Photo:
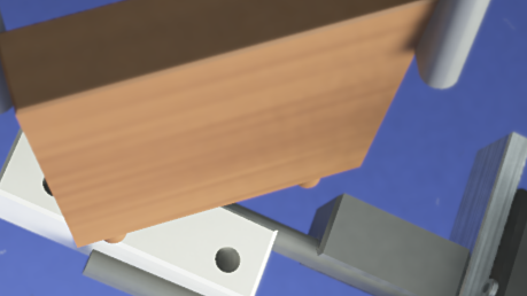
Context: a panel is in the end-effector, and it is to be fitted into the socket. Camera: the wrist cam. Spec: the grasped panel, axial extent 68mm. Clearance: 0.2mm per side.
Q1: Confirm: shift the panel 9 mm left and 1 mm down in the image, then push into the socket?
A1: Not yet. Tilt the panel's rear end 16 degrees right and 7 degrees down in the image, pivoting on its tip. Roll it 37 degrees clockwise, as seen from its rear end. Then make that move, and slide it straight in.

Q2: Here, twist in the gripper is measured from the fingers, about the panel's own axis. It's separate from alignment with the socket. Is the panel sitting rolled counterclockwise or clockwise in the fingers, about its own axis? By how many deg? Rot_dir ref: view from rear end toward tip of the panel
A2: counterclockwise, 13 degrees

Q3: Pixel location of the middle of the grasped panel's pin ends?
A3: [210, 203]

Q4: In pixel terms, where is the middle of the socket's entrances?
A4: [144, 222]

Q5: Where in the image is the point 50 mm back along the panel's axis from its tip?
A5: [216, 84]

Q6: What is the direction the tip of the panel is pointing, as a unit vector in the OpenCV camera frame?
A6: [-0.01, 0.25, 0.97]

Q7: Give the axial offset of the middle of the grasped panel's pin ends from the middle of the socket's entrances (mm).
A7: 16 mm

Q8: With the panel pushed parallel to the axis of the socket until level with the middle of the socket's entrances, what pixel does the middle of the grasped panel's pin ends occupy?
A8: [188, 218]
